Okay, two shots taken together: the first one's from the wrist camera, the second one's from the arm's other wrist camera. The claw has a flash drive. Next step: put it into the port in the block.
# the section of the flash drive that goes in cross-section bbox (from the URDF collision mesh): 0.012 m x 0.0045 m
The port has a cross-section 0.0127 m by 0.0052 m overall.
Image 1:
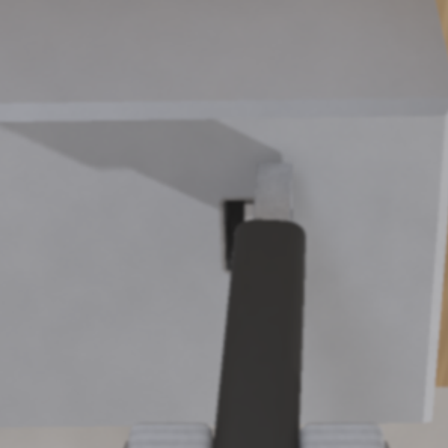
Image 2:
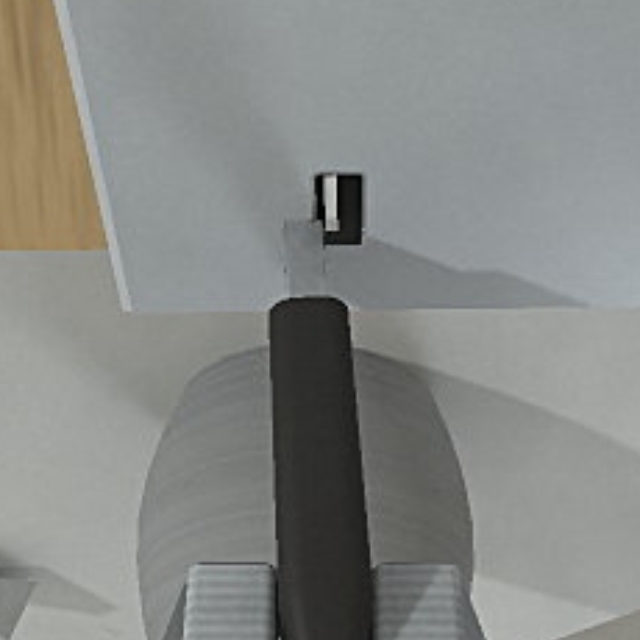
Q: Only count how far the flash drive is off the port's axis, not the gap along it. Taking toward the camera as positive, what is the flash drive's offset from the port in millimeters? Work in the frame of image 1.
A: 7 mm
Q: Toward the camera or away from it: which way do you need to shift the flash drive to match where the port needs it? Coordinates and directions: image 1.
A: Away
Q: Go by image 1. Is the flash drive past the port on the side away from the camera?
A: No
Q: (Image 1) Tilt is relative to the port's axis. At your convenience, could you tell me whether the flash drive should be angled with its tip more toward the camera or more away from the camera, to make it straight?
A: Away
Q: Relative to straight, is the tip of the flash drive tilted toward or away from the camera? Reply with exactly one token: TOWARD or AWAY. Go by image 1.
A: TOWARD
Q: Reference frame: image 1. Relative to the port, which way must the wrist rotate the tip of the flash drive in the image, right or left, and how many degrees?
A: Left, 3 degrees
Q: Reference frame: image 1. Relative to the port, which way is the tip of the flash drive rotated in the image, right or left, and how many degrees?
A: Right, 3 degrees
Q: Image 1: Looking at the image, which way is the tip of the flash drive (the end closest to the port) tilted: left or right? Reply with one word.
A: right
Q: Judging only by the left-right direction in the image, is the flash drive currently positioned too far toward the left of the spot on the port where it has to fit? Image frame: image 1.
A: No
